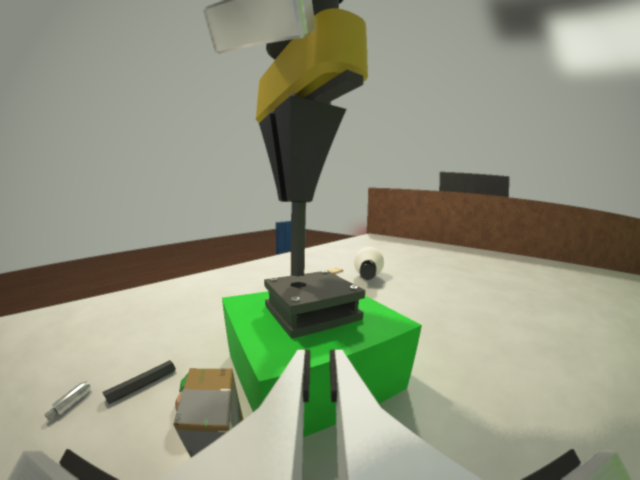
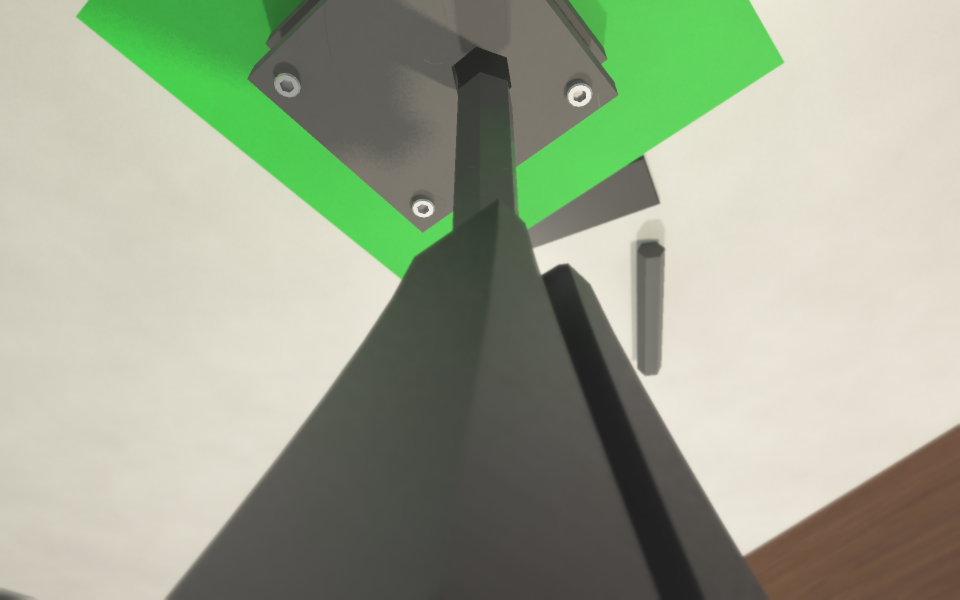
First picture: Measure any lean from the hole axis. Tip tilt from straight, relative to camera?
2° toward the camera.
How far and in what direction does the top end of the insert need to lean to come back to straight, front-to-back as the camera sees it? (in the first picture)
2° toward the camera
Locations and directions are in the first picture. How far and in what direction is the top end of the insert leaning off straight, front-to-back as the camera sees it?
2° away from the camera
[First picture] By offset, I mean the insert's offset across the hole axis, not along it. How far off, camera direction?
0.8 mm too far from the camera.
